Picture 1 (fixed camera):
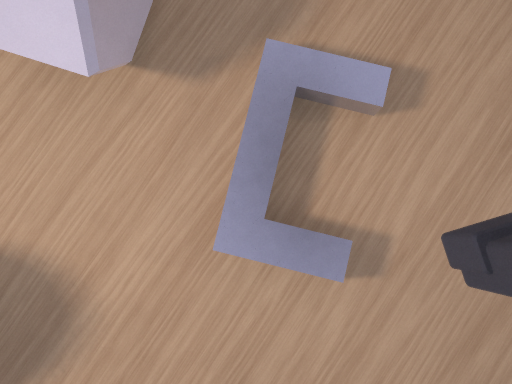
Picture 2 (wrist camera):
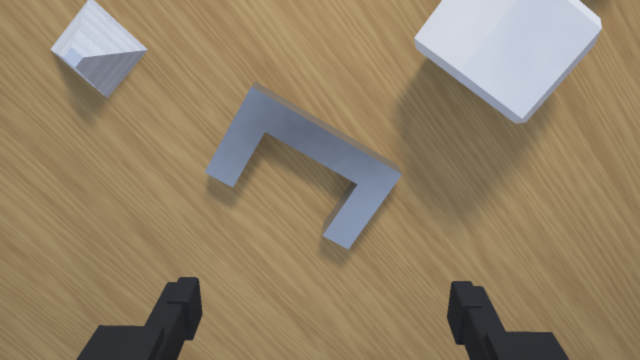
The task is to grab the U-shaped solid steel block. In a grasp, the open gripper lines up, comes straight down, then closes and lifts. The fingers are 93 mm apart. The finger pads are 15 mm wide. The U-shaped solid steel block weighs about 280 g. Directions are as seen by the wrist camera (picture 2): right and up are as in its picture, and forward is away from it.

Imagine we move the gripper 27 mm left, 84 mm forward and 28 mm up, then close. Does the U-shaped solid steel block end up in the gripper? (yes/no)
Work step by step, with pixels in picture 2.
Open fingertips: [189, 209] and [358, 211]
Their height above the table: 5 mm
Way in: a finger hits the U-shaped solid steel block at [360, 231].
Answer: no

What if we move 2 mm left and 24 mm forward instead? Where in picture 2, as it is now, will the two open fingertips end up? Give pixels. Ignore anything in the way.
[211, 282] and [429, 285]

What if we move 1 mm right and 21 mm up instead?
[203, 240] and [450, 243]

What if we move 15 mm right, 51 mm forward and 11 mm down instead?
[259, 293] and [452, 296]
